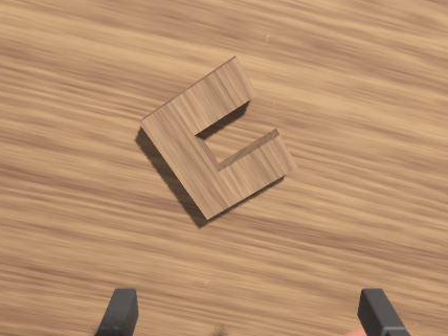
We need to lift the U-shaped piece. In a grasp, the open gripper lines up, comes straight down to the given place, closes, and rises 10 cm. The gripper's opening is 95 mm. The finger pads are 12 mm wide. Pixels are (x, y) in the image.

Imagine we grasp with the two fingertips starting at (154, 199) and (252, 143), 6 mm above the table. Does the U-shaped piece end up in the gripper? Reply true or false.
false
